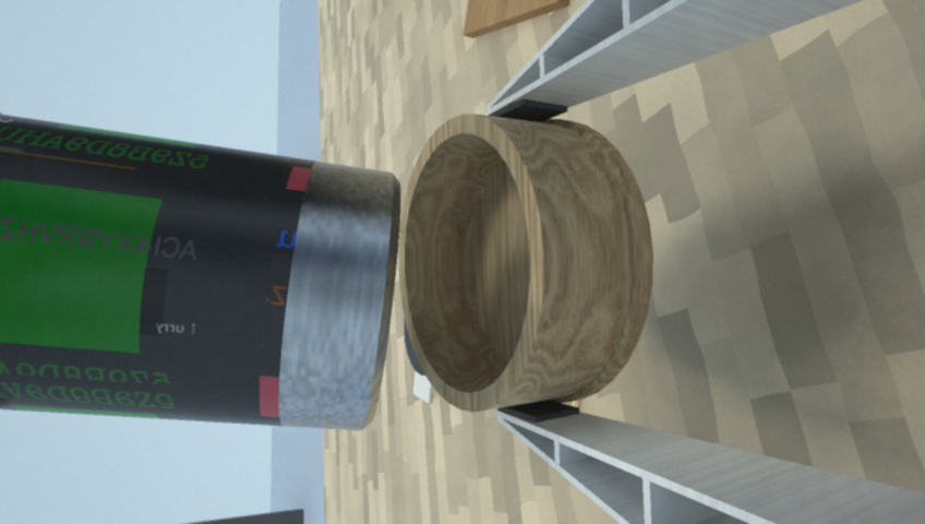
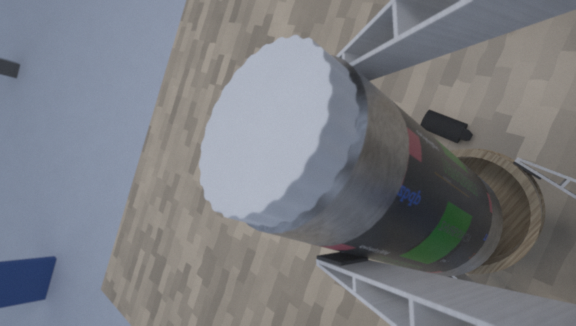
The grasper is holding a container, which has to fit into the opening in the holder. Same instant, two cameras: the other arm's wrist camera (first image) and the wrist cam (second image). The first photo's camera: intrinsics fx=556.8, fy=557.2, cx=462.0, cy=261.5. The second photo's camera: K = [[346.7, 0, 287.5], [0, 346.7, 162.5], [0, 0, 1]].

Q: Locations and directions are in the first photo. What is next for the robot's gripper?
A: Tilt the container's rear end 9° down in the image and 18° closer to the camera, pivoting on its leading end. Move the container 8.5 mm up in the image and 4.2 mm closer to the camera. Then slide it straight in.
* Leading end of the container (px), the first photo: [384, 299]
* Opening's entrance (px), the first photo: [454, 263]
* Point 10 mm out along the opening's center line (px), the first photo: [419, 263]
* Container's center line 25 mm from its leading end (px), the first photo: [279, 288]
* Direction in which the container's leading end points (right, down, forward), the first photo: [0.97, 0.12, 0.19]
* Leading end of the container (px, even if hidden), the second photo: [442, 220]
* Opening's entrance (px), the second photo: [464, 210]
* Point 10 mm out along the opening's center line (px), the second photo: [461, 212]
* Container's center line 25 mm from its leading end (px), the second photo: [423, 210]
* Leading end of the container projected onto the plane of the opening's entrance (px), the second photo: [449, 216]
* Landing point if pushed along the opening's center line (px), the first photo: [448, 296]
